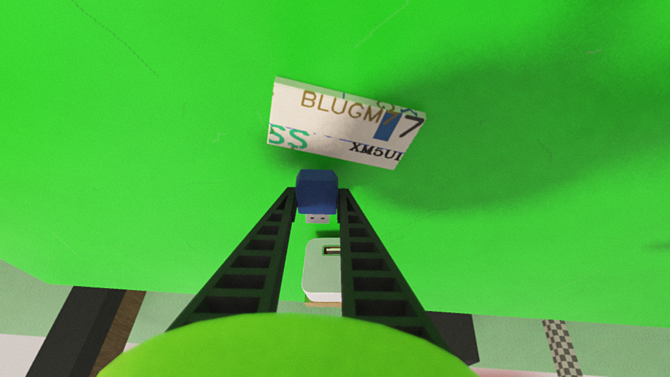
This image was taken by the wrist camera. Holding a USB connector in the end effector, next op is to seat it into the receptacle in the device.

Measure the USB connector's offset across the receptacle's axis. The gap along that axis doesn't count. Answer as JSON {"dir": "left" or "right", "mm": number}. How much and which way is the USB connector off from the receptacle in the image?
{"dir": "left", "mm": 2.9}

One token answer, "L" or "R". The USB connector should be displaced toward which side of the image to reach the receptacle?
R

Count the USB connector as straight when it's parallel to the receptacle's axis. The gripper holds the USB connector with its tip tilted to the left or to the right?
The tip is tilted to the left.

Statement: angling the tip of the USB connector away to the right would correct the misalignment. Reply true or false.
true

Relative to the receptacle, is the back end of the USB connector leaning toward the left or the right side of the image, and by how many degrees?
Toward the right side, 9 degrees

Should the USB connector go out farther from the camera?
No

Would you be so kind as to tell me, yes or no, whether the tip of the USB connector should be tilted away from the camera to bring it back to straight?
No

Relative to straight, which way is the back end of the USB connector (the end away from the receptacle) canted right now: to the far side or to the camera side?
Camera side
